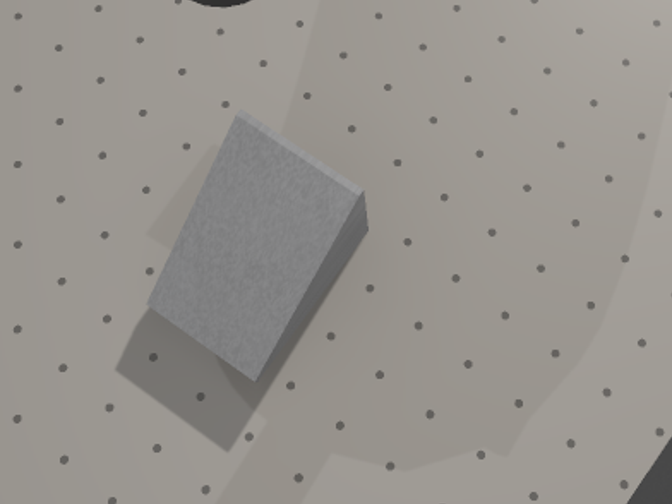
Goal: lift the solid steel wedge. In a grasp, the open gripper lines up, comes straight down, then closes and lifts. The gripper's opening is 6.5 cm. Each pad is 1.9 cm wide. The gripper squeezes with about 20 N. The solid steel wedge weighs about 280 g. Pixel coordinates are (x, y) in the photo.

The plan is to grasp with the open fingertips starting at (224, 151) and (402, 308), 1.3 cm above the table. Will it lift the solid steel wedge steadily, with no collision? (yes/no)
yes
